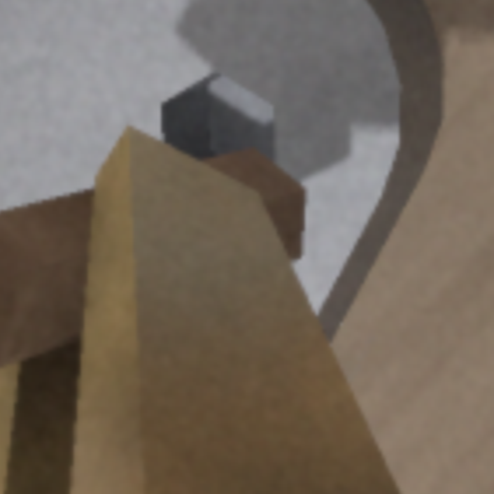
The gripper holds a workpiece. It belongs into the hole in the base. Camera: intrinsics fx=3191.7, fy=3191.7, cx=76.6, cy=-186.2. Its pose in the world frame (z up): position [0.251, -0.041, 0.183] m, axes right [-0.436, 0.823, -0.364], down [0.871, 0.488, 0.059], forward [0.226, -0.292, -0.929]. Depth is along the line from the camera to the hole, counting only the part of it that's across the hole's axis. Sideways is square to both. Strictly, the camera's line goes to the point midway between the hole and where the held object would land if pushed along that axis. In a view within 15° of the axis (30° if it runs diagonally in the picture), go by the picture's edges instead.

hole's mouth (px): [218, 139]
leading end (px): [250, 215]
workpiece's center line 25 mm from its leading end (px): [41, 277]
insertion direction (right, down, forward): [0.36, -0.06, 0.93]
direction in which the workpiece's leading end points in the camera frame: [0.45, -0.01, 0.89]
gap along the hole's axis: 9 mm
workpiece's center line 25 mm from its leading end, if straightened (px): [85, 307]
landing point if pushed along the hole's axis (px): [298, 188]
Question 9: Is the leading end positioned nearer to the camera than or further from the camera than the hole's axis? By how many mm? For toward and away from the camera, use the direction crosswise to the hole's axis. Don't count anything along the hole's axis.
nearer, 3 mm
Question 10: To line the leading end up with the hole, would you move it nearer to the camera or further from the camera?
further
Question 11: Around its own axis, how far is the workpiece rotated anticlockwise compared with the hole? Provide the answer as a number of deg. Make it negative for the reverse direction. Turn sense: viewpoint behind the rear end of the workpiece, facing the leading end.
-5
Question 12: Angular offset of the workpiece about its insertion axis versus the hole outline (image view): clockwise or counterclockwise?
clockwise
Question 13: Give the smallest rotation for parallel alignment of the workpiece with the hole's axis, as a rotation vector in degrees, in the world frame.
[-6, 0, 0]
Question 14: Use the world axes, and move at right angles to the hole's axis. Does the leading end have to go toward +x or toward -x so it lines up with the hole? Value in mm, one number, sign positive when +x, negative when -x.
0
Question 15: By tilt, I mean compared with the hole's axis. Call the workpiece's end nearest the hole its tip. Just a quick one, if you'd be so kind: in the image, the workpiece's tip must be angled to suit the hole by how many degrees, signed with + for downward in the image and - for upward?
-5°
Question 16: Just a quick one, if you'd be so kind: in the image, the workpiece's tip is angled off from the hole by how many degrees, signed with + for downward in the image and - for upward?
+5°
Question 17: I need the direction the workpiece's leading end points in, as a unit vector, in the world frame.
[0.00, 0.10, -0.99]
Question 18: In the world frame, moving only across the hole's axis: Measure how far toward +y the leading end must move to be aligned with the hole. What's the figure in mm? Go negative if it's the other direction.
-6
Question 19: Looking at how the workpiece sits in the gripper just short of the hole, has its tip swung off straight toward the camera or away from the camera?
Its tip has swung 3° toward the camera.
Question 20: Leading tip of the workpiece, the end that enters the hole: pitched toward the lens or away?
Toward the lens
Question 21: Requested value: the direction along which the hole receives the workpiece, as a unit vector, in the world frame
[0.00, 0.00, -1.00]
